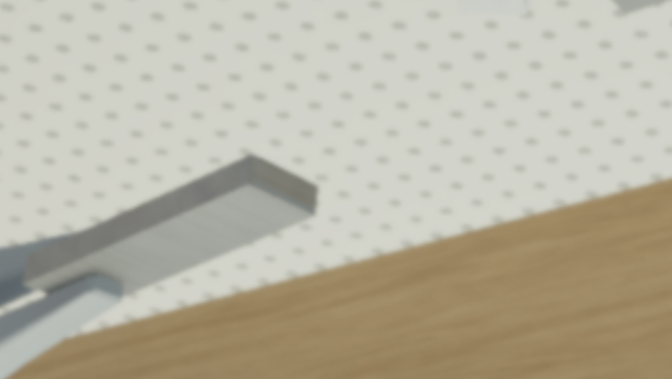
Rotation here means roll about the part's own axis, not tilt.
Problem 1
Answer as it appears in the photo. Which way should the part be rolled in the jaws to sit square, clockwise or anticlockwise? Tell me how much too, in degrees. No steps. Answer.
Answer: 2 degrees anticlockwise

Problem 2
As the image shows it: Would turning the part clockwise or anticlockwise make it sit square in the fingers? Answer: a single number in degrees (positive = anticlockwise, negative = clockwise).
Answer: +2
